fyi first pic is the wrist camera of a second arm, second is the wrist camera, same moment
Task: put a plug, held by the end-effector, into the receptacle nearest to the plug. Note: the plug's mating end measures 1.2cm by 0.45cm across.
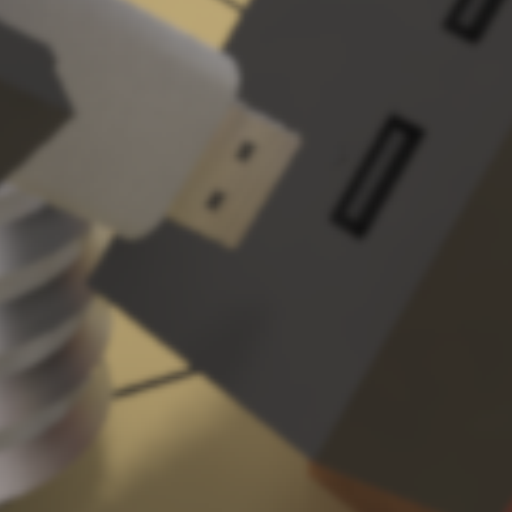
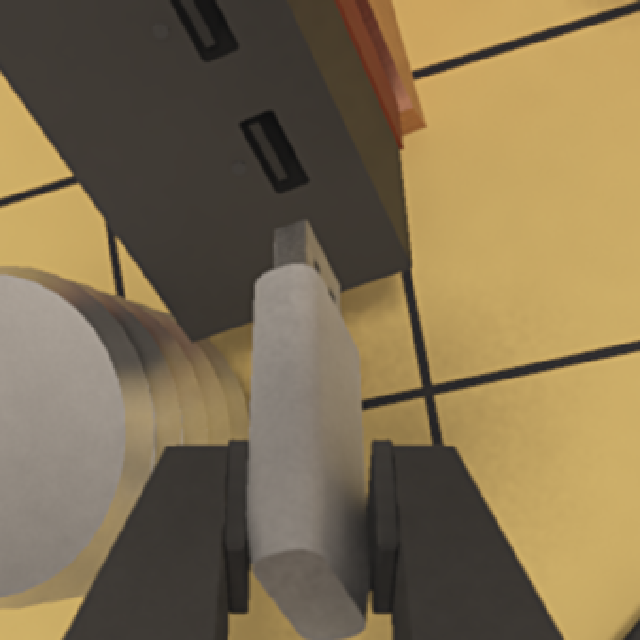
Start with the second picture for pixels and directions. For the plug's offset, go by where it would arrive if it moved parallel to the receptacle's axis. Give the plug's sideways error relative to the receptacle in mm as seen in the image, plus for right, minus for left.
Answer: +4.5 mm

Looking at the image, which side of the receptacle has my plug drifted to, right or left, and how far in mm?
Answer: Right, 4.5 mm

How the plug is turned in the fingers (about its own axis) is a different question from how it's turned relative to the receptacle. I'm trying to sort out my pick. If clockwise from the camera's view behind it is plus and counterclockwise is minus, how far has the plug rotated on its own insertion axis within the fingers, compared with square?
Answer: -22°

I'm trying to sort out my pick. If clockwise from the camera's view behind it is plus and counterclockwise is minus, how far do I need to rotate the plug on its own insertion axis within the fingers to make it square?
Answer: 22°

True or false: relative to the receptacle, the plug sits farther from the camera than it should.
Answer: True

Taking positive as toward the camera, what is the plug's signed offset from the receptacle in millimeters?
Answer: -4.6 mm
